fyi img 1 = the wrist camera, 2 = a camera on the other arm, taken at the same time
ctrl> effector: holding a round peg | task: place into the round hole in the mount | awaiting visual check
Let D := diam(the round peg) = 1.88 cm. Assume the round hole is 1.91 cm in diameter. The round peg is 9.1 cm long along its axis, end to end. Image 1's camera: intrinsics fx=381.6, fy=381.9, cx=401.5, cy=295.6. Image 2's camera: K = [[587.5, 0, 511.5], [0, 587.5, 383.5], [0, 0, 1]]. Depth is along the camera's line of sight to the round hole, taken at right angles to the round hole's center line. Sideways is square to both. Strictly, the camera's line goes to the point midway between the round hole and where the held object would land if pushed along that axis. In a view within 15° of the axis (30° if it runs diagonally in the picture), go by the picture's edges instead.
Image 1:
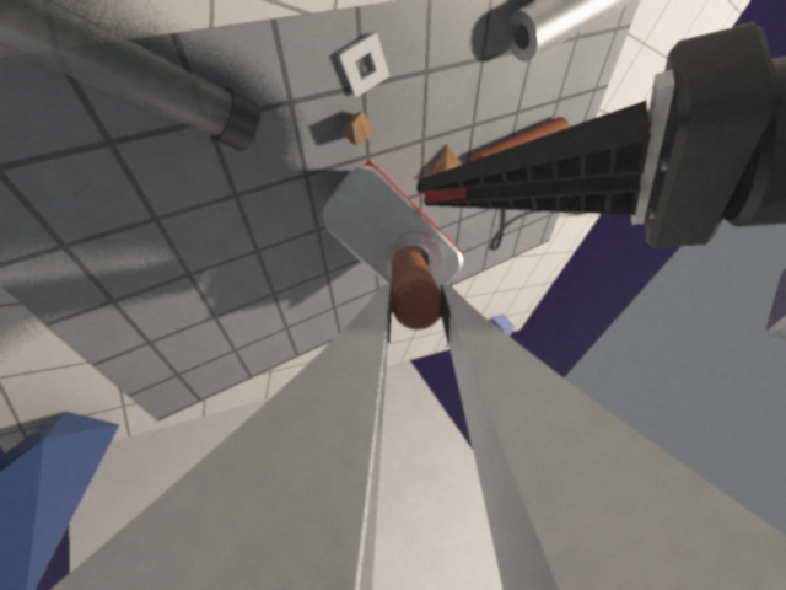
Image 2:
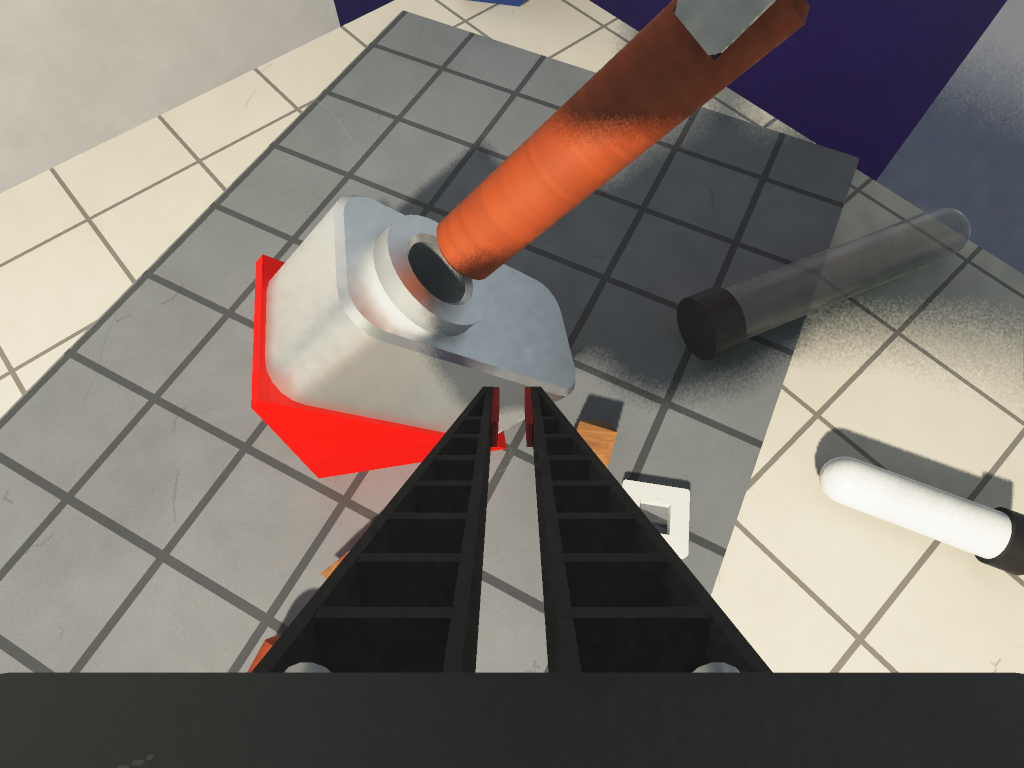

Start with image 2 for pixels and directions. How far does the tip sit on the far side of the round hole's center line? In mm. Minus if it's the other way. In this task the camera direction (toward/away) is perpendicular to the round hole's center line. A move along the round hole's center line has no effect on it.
4
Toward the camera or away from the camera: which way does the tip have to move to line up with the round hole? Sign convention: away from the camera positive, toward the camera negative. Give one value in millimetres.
-4
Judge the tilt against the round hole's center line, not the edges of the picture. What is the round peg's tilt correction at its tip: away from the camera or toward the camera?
The tip needs 1.7° toward the camera.
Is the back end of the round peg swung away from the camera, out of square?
No
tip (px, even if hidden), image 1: [407, 263]
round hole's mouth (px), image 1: [413, 261]
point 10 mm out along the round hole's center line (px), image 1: [414, 264]
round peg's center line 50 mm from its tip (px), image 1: [411, 282]
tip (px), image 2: [460, 252]
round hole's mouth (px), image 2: [441, 269]
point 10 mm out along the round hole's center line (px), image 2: [465, 248]
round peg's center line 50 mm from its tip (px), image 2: [605, 126]
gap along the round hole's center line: 5 mm
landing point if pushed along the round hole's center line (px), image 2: [447, 263]
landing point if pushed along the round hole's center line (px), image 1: [406, 261]
